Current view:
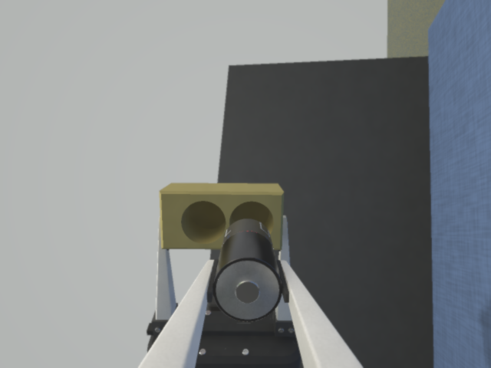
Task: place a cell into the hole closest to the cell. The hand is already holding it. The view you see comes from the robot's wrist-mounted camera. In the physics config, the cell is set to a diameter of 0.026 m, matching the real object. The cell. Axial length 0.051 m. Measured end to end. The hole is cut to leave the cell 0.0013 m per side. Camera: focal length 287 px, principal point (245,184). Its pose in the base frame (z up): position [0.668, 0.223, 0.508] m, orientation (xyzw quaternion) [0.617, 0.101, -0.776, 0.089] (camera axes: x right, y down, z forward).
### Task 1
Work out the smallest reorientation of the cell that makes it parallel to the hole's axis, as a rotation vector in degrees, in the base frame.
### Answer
[0, 1, 0]

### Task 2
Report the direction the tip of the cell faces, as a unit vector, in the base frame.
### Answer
[-0.97, -0.10, 0.22]

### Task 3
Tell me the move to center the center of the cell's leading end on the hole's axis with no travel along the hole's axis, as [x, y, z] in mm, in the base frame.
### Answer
[-0.8, 1.2, -3.0]

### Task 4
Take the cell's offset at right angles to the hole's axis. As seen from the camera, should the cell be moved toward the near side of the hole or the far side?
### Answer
near

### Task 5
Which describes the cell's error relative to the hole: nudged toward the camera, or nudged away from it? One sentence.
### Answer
It's nudged away from the camera.

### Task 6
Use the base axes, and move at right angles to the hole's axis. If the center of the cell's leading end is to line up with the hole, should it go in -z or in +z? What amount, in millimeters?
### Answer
-z, 3 mm

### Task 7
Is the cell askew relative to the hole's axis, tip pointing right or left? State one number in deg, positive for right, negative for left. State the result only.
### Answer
1

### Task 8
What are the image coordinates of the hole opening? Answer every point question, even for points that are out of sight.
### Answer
(251,223)

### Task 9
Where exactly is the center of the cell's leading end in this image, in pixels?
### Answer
(247,241)

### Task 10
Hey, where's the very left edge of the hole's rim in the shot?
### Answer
(229,224)

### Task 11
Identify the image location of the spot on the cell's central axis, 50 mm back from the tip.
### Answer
(247,290)

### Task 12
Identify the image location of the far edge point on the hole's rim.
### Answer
(252,244)

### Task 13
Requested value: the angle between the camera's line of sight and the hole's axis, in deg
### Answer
17°

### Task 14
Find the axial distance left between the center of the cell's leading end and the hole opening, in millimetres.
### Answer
30 mm

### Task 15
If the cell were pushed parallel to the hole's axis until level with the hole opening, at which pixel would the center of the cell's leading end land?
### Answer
(246,224)

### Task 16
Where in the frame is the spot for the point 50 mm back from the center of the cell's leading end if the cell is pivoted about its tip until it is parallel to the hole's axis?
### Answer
(249,290)
